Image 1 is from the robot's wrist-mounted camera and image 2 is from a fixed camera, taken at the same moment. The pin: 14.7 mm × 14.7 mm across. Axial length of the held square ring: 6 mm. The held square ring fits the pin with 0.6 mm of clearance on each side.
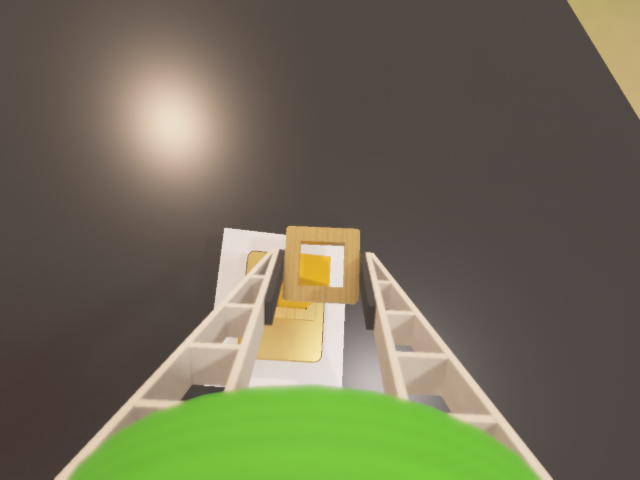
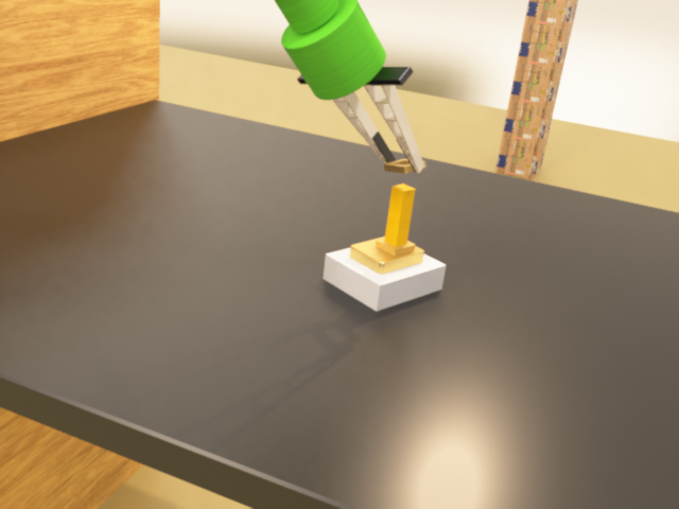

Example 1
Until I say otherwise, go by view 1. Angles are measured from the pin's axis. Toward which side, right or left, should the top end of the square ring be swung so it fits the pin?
right
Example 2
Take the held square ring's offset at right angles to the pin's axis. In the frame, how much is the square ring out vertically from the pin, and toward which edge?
1.7 mm, toward the bottom edge
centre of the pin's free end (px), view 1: [312, 271]
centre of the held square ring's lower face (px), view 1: [321, 266]
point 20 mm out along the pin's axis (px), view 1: [323, 260]
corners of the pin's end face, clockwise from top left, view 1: [296, 252], [331, 256], [329, 291], [293, 288]
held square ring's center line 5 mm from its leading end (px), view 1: [321, 264]
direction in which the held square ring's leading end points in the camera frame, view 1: [0.00, 0.23, 0.97]
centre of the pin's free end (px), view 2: [403, 187]
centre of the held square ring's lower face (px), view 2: [405, 169]
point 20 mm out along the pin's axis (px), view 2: [406, 166]
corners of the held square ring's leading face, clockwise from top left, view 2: [383, 171], [404, 165], [426, 167], [405, 173]
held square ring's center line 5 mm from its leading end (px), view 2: [404, 163]
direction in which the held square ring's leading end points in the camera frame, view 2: [0.08, 0.95, 0.30]
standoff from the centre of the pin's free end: 0.0172 m
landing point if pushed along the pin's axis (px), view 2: [402, 187]
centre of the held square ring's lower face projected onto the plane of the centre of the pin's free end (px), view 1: [312, 275]
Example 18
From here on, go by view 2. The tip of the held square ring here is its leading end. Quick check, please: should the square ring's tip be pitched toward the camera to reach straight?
No
